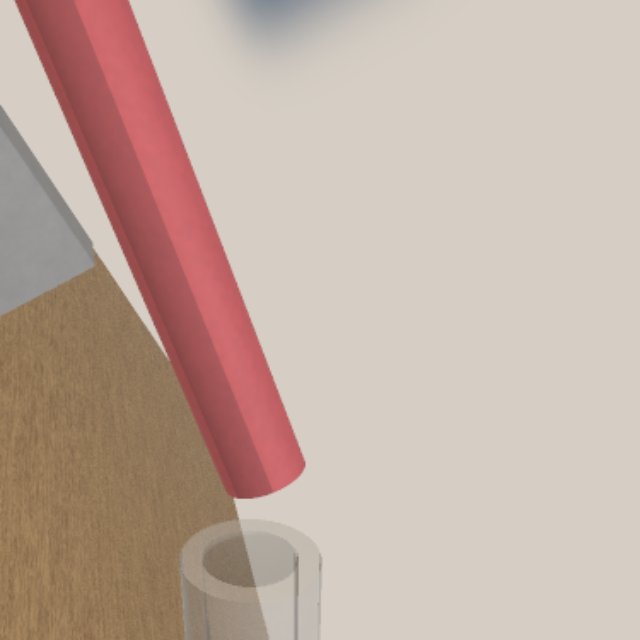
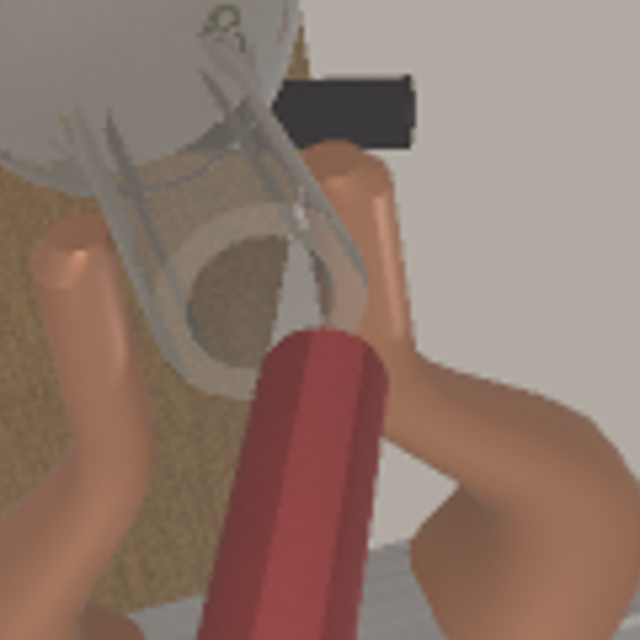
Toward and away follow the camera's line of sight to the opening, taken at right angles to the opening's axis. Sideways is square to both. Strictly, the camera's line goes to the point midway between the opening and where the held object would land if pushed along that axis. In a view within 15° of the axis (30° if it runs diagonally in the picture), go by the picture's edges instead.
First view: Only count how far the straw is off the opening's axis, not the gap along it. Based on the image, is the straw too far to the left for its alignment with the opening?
No
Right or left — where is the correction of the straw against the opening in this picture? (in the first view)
Left
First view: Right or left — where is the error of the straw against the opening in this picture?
Right
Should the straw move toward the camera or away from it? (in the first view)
away
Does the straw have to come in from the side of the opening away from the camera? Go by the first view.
No
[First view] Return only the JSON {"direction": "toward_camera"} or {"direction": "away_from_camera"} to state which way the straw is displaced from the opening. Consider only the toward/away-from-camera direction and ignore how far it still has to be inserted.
{"direction": "toward_camera"}
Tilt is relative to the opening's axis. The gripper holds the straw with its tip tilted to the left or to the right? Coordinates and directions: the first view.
The tip is tilted to the right.
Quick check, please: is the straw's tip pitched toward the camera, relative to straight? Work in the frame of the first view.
Yes
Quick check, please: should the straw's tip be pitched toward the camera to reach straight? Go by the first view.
No
